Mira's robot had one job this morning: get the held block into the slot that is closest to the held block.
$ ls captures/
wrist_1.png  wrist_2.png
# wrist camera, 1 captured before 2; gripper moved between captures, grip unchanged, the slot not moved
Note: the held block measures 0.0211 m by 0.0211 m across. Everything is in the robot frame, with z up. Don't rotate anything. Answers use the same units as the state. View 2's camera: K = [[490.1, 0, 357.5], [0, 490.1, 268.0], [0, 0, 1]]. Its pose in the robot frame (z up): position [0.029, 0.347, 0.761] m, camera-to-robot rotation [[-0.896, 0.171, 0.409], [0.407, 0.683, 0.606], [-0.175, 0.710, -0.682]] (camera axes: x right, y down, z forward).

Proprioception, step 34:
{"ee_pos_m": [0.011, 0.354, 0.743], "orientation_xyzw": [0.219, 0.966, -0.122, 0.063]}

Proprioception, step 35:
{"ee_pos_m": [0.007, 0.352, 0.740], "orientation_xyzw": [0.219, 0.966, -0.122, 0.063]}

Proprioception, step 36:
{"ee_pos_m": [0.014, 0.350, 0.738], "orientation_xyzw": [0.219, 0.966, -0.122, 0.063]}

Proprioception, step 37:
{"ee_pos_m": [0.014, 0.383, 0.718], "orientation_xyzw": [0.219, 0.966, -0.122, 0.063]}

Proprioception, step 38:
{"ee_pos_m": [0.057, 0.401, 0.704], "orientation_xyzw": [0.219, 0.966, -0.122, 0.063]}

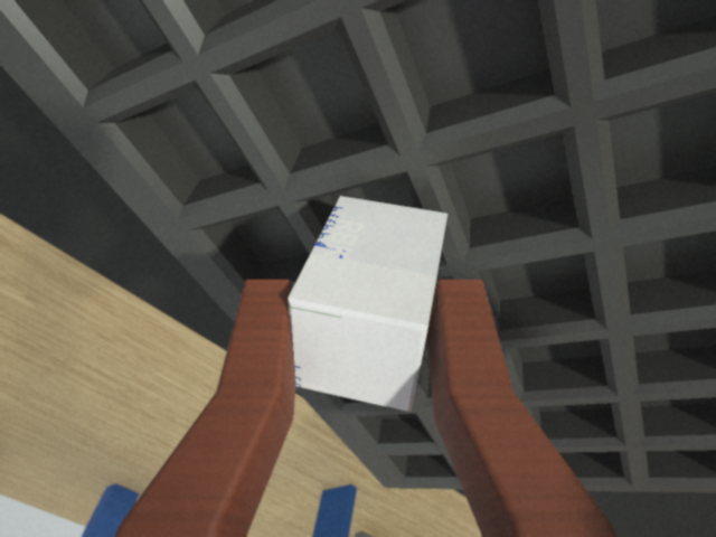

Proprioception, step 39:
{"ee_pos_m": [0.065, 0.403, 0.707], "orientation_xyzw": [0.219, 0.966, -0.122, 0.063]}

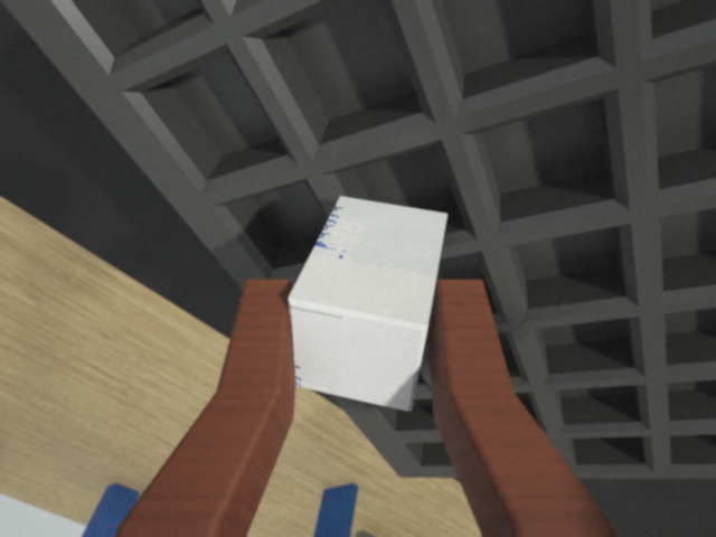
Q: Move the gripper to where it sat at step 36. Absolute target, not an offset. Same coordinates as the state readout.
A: [0.014, 0.350, 0.738]
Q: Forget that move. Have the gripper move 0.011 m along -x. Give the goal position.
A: [0.054, 0.403, 0.707]
